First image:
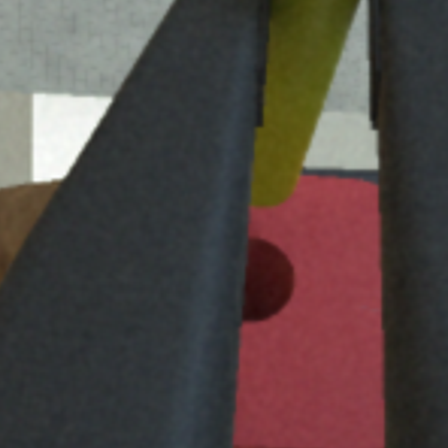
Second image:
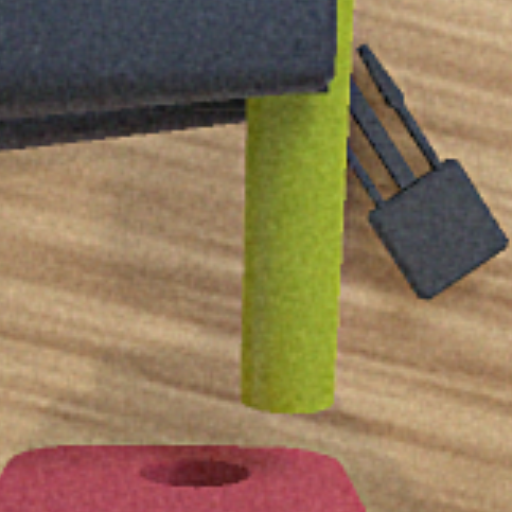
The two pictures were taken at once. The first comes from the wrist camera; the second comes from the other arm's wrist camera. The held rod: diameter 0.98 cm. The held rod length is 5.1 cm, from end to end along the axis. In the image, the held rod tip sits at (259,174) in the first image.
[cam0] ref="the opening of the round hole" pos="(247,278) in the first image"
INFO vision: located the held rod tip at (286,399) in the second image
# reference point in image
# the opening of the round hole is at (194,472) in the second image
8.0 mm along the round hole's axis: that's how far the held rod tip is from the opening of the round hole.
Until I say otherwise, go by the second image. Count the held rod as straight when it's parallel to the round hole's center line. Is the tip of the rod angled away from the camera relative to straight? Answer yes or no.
yes
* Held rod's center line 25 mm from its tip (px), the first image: (302,39)
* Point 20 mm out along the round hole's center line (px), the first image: (260,176)
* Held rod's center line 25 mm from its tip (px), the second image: (295,153)
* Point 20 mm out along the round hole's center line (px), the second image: (197,282)
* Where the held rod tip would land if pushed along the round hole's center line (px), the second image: (284,474)
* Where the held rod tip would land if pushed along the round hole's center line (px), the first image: (254,213)
